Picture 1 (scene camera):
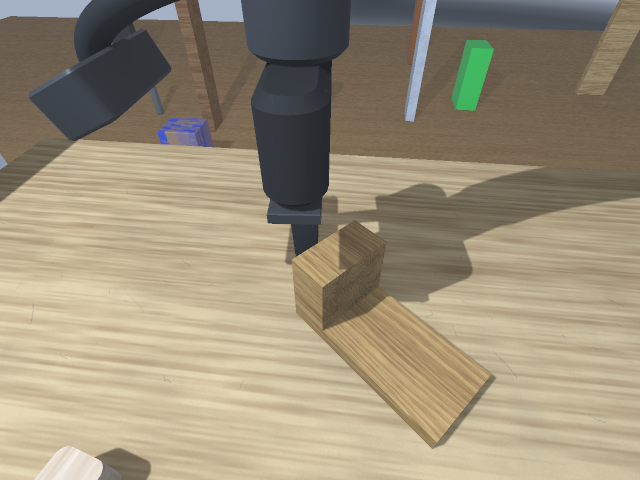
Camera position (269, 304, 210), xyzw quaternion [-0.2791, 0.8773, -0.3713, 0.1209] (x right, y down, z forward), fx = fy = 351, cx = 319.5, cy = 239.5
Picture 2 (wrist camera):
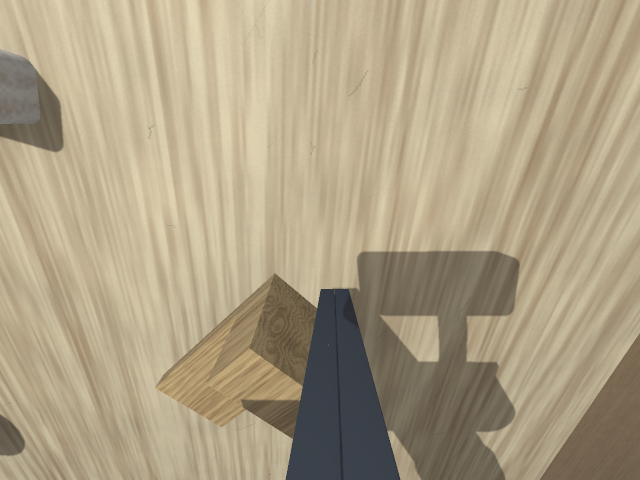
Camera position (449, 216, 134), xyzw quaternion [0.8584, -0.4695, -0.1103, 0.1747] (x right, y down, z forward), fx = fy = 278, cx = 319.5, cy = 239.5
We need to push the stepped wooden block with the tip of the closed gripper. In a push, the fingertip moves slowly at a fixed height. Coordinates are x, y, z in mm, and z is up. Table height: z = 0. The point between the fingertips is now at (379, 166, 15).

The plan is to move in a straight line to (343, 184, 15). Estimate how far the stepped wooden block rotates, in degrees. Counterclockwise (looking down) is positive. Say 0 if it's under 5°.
13

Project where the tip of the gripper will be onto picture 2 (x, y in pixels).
(270, 330)

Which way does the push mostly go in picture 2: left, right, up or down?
left

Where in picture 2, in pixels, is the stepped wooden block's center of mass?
(263, 358)

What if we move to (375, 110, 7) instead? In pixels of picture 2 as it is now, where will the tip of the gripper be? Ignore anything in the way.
(411, 339)

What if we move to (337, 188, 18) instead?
(258, 337)

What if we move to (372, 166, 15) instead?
(326, 308)
